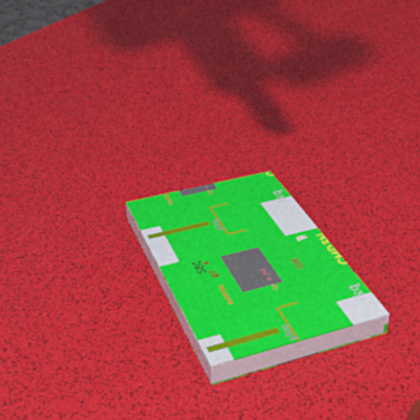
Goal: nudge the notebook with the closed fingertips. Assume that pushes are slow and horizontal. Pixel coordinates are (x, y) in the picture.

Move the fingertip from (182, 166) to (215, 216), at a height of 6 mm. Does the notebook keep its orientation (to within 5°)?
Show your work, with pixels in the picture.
In the picture, it goes mostly down.
The center of mass is at (245, 262).
The push's line passes through the center of mass.
Pushing down, through the center of mass, slides it with almost no turn.
Answer: Yes.
